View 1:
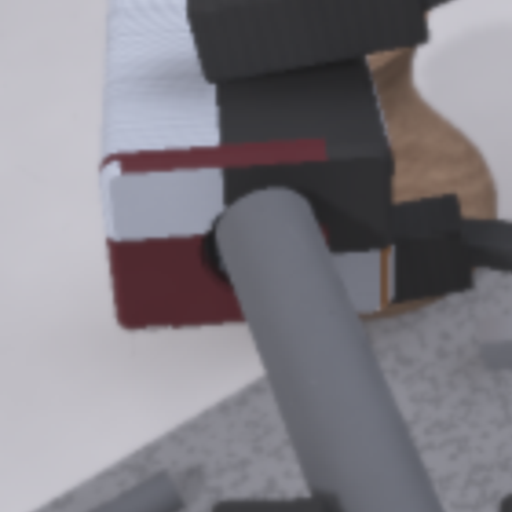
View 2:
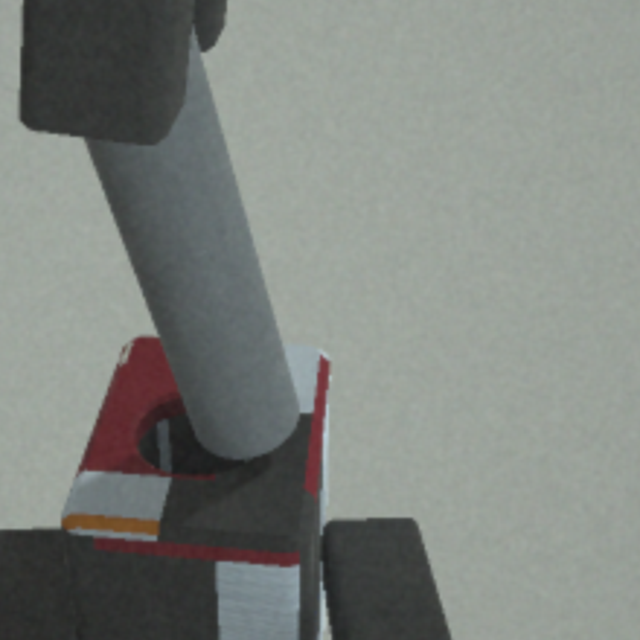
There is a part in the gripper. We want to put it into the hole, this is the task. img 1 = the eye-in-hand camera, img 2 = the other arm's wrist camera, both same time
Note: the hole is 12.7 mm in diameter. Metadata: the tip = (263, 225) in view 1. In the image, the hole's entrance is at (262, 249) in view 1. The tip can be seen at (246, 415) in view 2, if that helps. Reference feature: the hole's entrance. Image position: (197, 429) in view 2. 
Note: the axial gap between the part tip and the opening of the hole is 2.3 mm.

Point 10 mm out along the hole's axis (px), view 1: (269, 306)
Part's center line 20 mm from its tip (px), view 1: (320, 364)
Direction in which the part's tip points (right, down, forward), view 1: [-0.34, -0.65, 0.68]
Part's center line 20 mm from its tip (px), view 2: (197, 266)
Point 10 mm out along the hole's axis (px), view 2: (193, 347)
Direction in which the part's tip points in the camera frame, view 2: [0.25, 0.73, 0.64]
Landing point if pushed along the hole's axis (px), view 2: (246, 434)
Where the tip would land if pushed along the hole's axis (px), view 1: (262, 212)
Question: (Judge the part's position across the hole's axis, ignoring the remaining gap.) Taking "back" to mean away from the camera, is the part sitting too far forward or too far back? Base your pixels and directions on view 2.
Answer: too far forward
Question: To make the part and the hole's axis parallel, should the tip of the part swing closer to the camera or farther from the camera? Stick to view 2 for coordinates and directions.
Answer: Closer
